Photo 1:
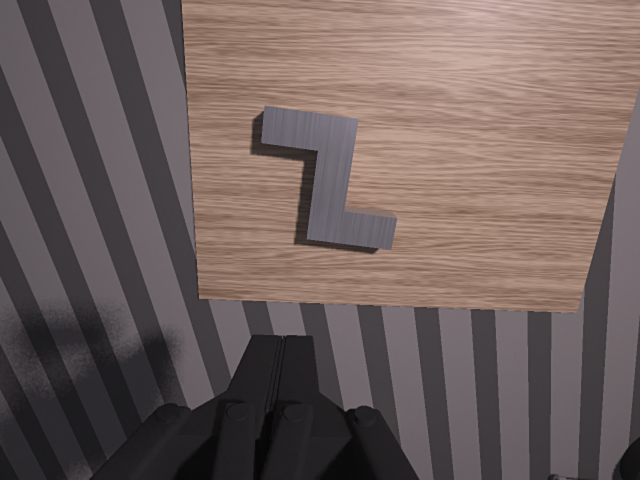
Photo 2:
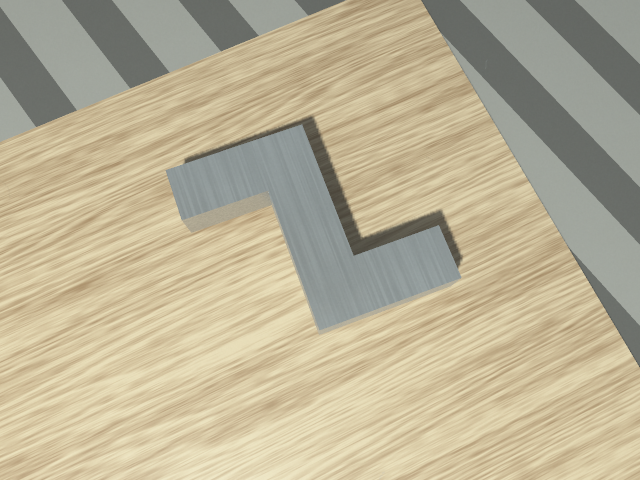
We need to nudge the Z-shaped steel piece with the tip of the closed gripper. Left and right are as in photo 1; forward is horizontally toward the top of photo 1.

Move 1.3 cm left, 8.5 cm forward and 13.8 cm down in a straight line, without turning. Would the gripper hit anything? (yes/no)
no
